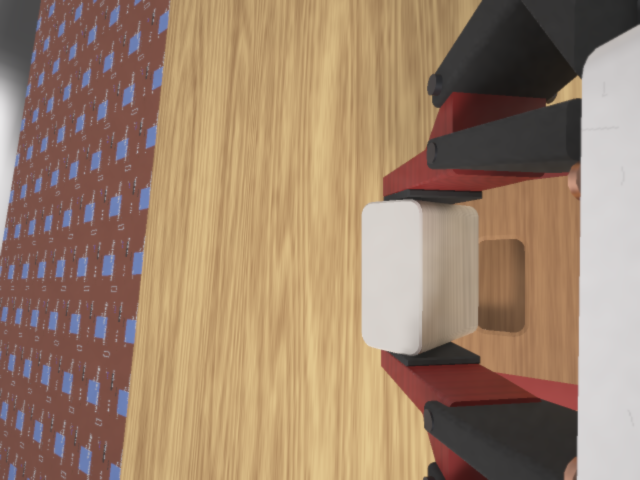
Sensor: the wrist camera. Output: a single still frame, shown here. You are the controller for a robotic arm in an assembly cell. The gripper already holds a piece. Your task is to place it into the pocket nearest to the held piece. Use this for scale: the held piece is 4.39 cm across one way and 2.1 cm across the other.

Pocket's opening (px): [498, 284]
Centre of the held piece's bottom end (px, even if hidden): [449, 268]
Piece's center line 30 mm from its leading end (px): [403, 274]
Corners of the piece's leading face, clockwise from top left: [424, 209], [477, 207], [477, 333], [424, 324]
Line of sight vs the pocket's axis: 15.4 degrees
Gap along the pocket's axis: 76.9 mm
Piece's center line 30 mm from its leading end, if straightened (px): [412, 259]
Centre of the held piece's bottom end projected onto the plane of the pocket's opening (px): [507, 283]
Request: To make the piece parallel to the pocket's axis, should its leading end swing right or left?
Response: Left
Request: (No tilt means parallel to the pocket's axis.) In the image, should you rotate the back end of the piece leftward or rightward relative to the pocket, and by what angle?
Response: Rightward, 6.4°
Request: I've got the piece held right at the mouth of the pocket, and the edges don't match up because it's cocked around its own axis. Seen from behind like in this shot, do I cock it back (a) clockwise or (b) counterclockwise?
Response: b
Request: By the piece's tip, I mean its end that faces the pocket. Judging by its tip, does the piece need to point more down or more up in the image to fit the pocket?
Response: down
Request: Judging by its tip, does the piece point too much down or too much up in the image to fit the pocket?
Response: up
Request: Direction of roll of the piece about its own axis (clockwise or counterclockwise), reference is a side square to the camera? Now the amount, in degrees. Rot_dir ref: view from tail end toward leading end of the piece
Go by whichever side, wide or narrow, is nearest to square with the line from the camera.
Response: Clockwise, 9.8 degrees
